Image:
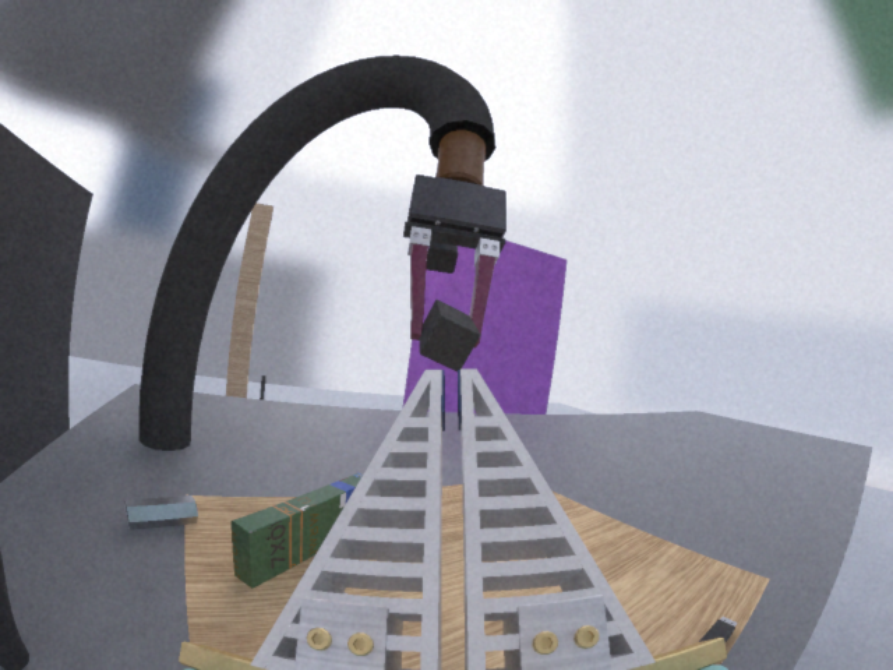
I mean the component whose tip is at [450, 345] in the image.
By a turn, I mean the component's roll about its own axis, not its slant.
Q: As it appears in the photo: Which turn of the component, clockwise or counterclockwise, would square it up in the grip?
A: counterclockwise

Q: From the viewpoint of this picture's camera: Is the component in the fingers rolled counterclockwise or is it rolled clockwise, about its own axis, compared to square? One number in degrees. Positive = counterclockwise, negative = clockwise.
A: -18

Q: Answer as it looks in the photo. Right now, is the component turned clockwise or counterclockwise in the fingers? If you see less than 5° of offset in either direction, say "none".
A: clockwise

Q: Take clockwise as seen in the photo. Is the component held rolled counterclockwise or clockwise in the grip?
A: clockwise
